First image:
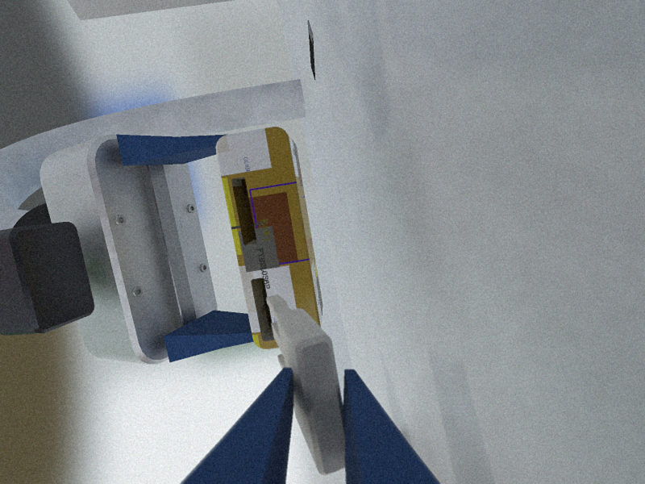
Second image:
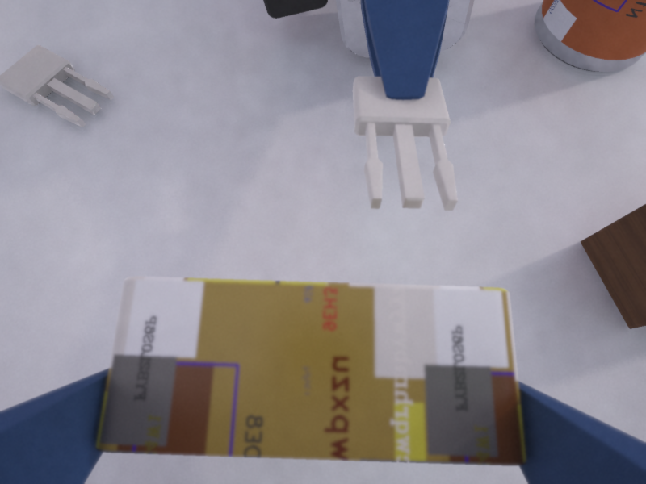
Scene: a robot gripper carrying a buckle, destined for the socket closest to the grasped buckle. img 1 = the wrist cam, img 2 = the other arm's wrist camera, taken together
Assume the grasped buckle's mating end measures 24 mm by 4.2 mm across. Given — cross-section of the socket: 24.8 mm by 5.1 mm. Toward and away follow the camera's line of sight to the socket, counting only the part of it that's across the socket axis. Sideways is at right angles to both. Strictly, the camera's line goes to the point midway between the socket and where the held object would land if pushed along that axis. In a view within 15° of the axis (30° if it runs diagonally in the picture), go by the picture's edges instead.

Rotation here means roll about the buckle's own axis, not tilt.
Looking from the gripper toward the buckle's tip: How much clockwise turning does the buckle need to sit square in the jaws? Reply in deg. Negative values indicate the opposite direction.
11
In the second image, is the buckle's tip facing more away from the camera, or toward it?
Toward
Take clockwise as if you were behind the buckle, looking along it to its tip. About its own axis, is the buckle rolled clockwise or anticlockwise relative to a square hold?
Anticlockwise
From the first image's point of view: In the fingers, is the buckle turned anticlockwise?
Yes
